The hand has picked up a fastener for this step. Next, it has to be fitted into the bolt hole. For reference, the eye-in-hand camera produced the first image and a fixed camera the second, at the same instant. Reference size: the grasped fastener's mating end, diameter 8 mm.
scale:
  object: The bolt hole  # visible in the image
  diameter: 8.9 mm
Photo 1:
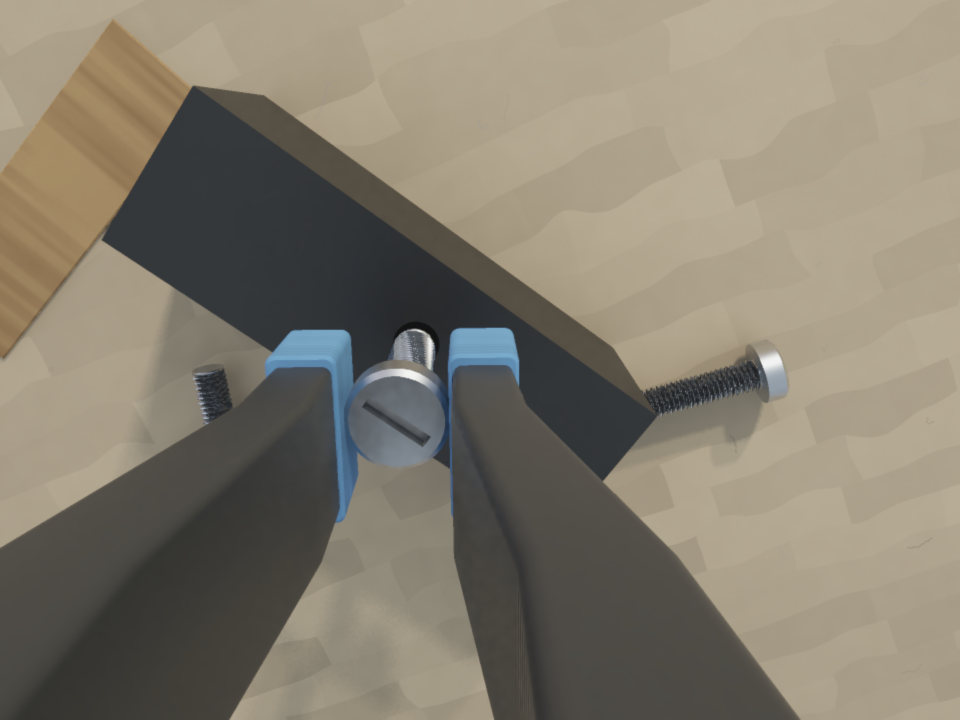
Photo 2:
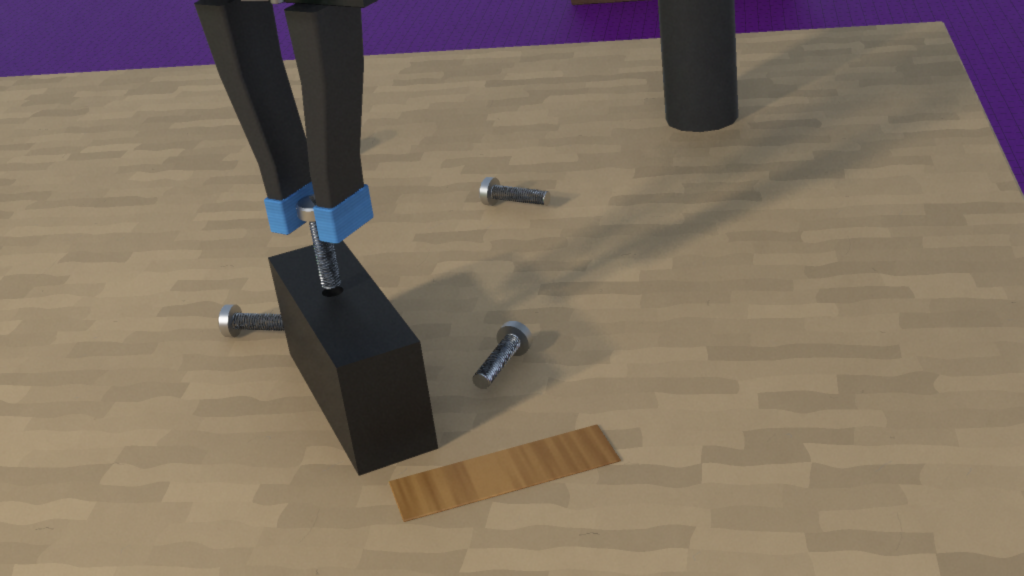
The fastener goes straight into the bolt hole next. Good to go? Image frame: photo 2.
Yes. It's lined up and straight, so guide it straight in.
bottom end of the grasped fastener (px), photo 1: (414, 348)
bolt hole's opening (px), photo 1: (416, 344)
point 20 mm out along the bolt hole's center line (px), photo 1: (408, 376)
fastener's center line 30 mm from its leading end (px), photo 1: (401, 403)
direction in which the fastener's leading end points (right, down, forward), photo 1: [-0.01, -0.29, 0.96]
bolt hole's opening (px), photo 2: (332, 291)
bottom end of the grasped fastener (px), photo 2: (331, 284)
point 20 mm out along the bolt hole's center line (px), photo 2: (323, 247)
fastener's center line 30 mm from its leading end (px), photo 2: (318, 218)
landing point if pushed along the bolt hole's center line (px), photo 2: (332, 291)
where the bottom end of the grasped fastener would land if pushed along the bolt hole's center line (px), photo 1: (415, 344)
